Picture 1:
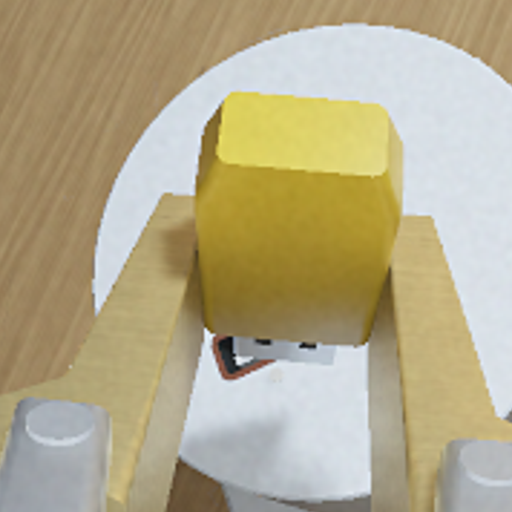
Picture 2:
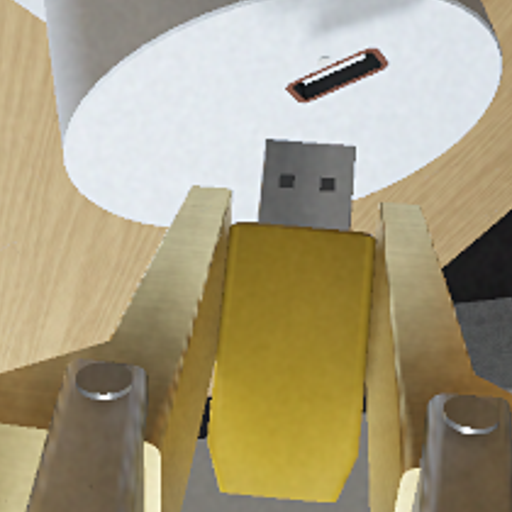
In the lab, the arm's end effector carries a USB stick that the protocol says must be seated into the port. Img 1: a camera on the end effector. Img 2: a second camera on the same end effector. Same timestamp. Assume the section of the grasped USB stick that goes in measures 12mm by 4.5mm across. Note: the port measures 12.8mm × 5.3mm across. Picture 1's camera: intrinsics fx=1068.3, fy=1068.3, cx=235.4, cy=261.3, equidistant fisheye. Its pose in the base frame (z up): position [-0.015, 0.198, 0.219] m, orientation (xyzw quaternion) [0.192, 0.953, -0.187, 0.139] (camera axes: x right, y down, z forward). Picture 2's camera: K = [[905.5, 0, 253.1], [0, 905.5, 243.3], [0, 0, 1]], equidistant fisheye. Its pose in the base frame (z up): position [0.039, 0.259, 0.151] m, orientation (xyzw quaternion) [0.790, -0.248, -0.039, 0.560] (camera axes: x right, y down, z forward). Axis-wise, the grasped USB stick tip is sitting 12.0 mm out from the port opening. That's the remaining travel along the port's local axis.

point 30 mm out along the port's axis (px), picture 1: [178, 275]

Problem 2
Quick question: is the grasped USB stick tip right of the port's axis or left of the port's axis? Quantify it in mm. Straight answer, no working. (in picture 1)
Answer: right, 6.8 mm

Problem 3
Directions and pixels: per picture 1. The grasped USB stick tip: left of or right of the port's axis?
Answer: right
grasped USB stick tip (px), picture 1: [285, 345]
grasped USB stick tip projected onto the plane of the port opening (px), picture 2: [289, 71]

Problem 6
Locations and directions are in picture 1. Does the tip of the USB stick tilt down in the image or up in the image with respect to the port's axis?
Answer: down

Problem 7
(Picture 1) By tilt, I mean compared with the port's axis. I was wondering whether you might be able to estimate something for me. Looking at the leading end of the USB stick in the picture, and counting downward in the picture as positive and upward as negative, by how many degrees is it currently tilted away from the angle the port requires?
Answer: +9°
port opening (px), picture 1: [263, 339]

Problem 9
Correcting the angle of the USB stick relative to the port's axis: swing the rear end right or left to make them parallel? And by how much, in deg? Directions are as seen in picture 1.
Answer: left, 19°

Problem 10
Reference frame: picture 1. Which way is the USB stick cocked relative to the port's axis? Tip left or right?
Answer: left
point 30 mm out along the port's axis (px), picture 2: [395, 267]
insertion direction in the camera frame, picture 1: [0.34, 0.30, 0.89]
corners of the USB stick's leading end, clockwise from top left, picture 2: [265, 137], [356, 144], [354, 154], [265, 147]
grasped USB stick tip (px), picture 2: [310, 146]

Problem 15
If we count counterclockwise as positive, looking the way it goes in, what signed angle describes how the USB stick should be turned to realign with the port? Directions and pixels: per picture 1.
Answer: 24°
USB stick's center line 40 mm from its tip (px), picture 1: [301, 168]
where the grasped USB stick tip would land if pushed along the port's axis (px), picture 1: [311, 366]
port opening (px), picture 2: [337, 76]

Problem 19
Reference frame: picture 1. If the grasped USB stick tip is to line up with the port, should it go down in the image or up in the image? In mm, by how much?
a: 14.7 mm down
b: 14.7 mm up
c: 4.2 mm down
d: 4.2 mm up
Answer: d
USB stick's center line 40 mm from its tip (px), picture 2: [282, 451]
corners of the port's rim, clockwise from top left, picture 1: [216, 341], [298, 303], [312, 337], [228, 375]
